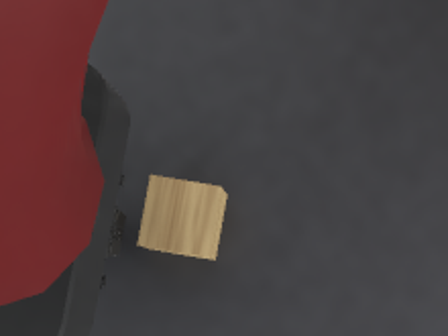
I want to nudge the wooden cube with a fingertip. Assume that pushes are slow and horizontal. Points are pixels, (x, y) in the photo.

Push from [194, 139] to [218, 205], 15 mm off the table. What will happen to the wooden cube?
It slides, and turns clockwise by about 25° (seen from above).
